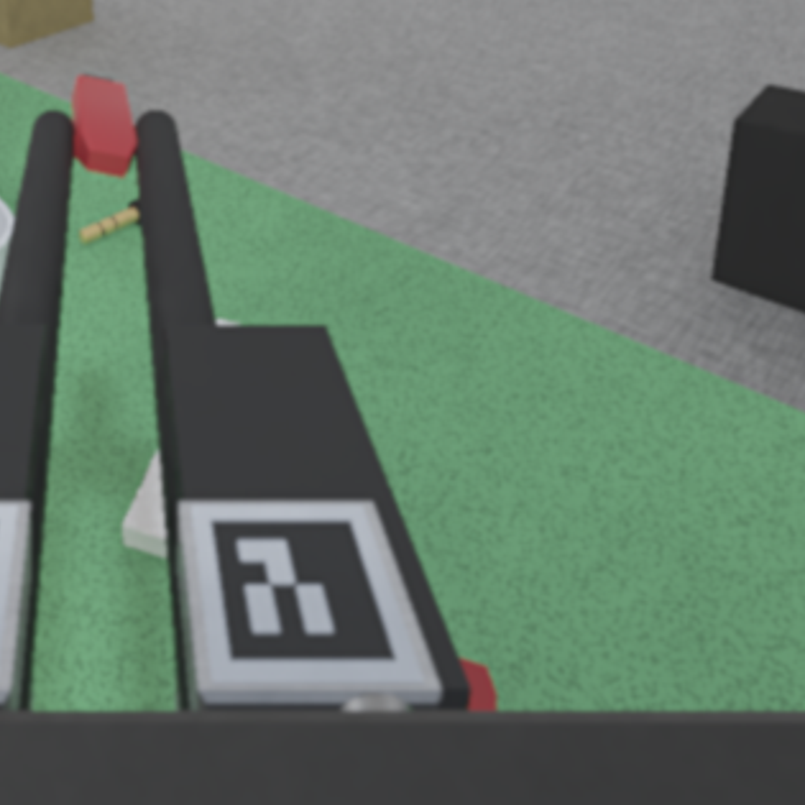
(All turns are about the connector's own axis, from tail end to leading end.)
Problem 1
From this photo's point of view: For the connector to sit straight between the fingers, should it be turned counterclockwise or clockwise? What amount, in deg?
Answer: 14° counterclockwise
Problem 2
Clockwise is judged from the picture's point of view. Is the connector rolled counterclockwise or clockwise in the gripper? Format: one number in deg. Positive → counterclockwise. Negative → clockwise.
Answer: -14
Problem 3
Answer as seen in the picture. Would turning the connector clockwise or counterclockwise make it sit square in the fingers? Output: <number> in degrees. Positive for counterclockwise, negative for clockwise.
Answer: +14
